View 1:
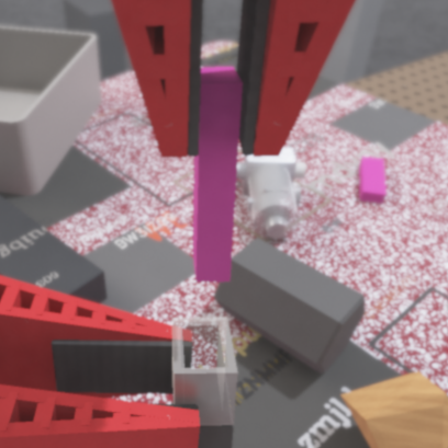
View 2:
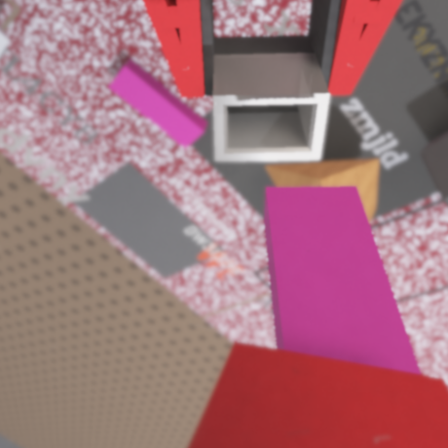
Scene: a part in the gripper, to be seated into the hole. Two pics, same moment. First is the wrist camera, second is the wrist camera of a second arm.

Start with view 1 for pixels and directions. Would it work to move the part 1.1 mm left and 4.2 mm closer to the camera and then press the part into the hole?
Yes. It's already straight, so go ahead.

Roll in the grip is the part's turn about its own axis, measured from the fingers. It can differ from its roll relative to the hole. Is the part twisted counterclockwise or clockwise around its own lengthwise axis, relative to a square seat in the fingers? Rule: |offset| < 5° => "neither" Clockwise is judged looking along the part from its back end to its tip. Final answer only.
neither
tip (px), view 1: x=210, y=265
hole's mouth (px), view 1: x=202, y=343
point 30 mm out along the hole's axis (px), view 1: x=205, y=214
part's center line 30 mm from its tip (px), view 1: x=216, y=114
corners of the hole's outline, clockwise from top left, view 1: x=181, y=323, x=218, y=322, x=225, y=365, x=184, y=365
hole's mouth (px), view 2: x=269, y=129
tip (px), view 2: x=308, y=204
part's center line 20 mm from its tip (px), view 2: x=335, y=334
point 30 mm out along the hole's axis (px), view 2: x=290, y=274
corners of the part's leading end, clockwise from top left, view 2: x=265, y=187, x=356, y=186, x=348, y=221, x=263, y=222
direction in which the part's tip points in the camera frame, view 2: [0.01, -0.65, 0.76]
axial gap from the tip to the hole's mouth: 16.7 mm
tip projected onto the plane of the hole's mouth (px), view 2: x=293, y=136
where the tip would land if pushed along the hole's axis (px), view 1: x=208, y=330
